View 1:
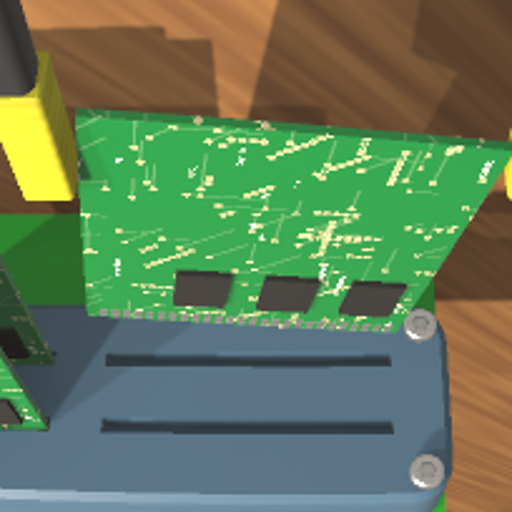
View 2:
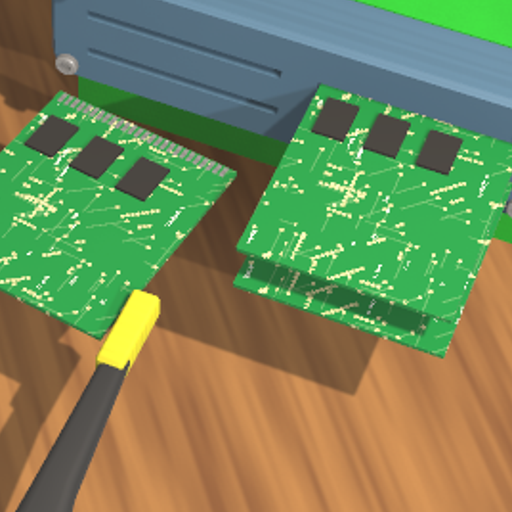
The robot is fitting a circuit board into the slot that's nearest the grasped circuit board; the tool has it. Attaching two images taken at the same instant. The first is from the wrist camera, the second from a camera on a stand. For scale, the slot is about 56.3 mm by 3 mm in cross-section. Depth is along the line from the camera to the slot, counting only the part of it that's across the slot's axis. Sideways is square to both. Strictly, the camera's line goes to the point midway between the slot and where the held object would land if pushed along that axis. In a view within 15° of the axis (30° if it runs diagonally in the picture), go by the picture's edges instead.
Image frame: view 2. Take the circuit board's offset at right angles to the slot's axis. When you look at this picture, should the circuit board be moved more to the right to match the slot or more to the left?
right
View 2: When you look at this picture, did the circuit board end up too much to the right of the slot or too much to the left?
left
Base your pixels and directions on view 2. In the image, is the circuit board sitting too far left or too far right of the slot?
Left
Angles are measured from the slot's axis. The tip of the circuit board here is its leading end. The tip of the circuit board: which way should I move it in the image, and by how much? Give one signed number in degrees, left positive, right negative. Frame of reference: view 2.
9°
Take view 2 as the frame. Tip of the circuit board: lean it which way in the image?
Left
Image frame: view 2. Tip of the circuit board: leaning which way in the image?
Right
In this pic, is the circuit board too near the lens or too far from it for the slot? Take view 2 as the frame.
Too near
